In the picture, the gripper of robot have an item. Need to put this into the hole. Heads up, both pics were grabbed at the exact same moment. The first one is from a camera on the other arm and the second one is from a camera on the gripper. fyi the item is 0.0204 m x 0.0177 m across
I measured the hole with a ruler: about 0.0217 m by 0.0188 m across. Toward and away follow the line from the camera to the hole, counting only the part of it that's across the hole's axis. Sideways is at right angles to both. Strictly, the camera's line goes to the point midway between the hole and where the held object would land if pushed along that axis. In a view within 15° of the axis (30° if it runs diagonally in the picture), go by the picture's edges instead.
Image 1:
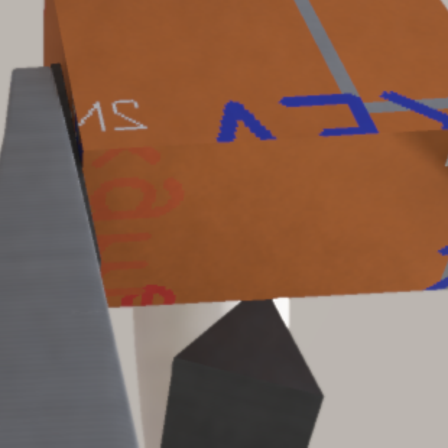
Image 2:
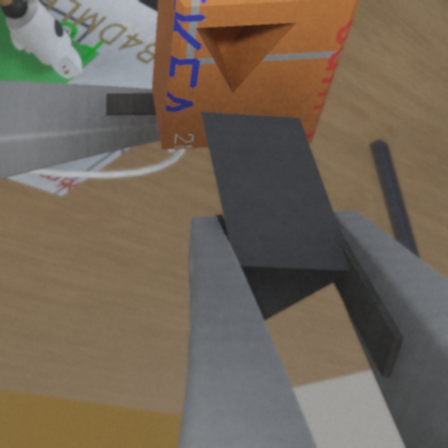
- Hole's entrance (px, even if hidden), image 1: (305, 210)
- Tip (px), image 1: (253, 343)
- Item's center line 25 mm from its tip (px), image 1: (231, 439)
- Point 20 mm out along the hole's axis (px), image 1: (281, 307)
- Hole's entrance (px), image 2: (241, 49)
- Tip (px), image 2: (241, 136)
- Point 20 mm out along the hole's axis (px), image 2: (259, 108)
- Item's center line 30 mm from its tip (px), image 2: (272, 251)
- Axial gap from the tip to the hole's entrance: 23.3 mm
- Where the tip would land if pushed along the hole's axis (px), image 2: (222, 66)
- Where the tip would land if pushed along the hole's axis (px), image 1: (278, 232)
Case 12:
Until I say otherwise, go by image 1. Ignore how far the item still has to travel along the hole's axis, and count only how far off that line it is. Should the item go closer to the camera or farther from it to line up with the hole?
Farther
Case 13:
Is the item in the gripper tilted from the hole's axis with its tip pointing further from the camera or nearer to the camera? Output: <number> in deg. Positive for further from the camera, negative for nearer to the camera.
0.0
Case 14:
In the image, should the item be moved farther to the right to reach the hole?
Yes
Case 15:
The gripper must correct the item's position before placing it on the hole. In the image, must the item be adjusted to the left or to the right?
To the right
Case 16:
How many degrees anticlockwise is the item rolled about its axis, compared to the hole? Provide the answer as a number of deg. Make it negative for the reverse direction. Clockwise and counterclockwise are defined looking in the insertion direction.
-8.1
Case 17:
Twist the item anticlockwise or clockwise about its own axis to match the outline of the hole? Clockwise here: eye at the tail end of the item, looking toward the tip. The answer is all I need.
Anticlockwise
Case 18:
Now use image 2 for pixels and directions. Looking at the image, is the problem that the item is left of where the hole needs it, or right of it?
It's left of it.
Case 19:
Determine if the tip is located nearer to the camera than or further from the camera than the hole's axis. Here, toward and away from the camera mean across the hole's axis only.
Further
